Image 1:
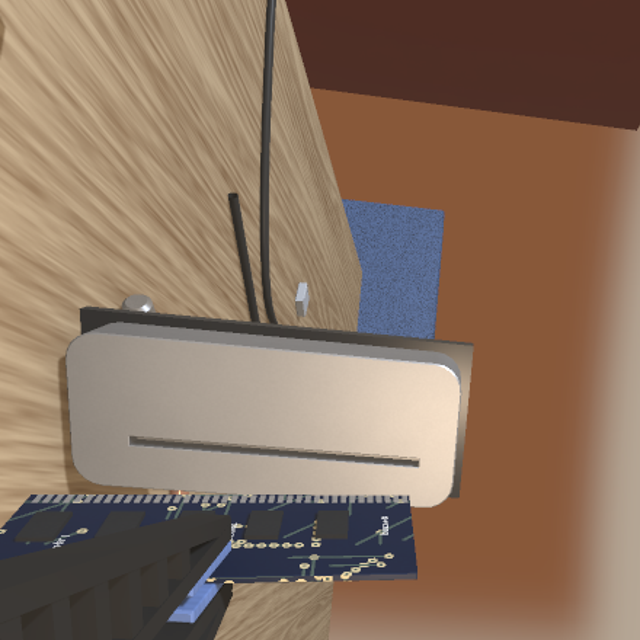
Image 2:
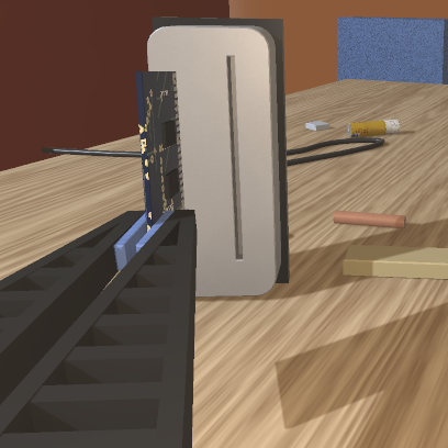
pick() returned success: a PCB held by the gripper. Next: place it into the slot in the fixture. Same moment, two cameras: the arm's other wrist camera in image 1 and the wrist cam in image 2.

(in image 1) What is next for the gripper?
Tilt the PCB's rear end 6 degrees left and 4 degrees up in the image, pivoting on its leading end. Move the PCB 1 mm left and 6 mm down in the image. Then slide it straight in.
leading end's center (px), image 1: (229, 497)
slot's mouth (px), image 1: (276, 452)
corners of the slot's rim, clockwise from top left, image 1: (132, 436), (415, 458), (415, 467), (132, 445)
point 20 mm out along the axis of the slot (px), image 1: (260, 476)
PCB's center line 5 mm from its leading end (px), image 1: (225, 507)
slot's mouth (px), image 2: (235, 162)
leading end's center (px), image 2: (182, 204)
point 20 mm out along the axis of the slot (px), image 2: (224, 176)
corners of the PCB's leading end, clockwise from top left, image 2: (170, 77), (176, 77), (192, 325), (187, 325)
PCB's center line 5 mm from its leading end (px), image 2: (178, 208)
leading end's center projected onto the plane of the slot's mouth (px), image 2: (218, 162)
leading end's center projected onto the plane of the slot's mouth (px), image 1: (277, 431)
